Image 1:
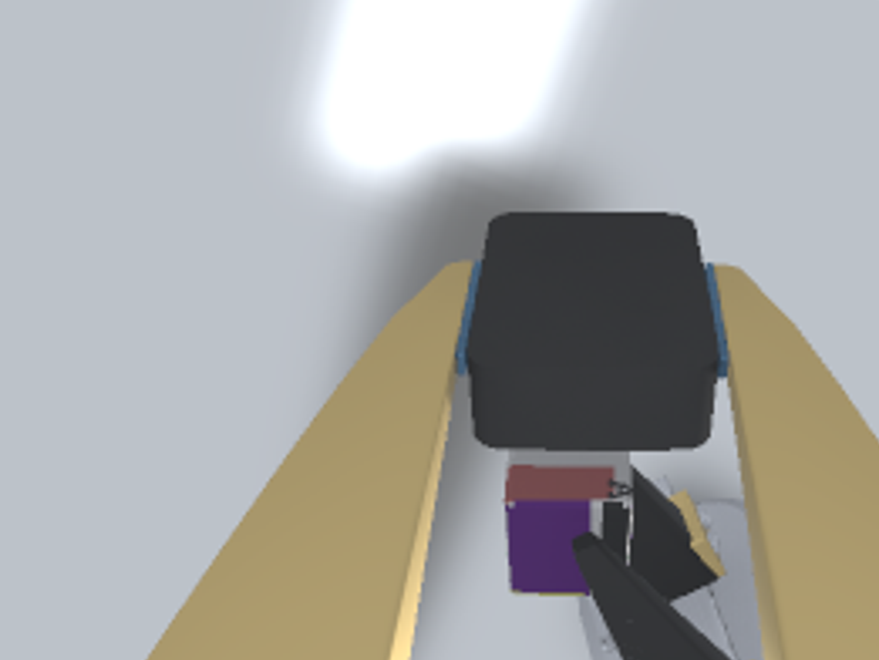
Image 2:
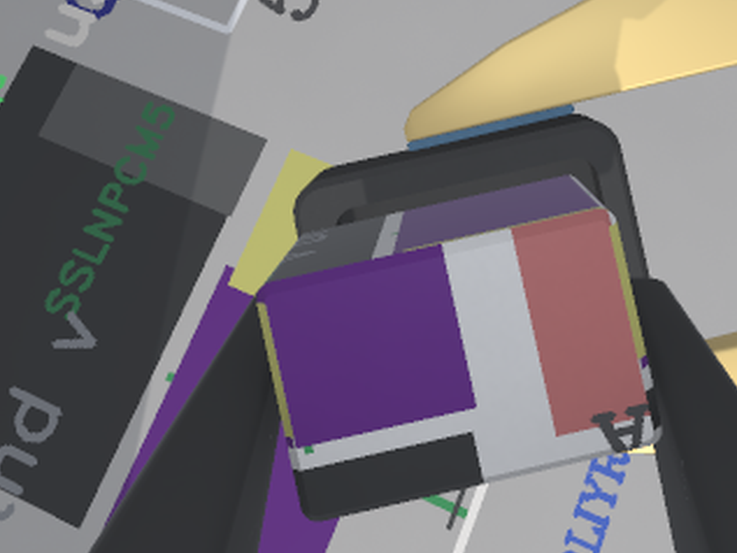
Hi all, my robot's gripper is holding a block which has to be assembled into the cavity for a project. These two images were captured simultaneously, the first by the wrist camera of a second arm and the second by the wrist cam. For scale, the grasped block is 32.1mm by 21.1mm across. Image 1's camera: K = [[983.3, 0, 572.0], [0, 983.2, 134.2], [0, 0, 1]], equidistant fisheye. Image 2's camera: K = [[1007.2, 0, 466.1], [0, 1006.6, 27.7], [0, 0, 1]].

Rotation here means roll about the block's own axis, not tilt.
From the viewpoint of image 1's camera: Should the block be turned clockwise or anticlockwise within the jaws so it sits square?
anticlockwise
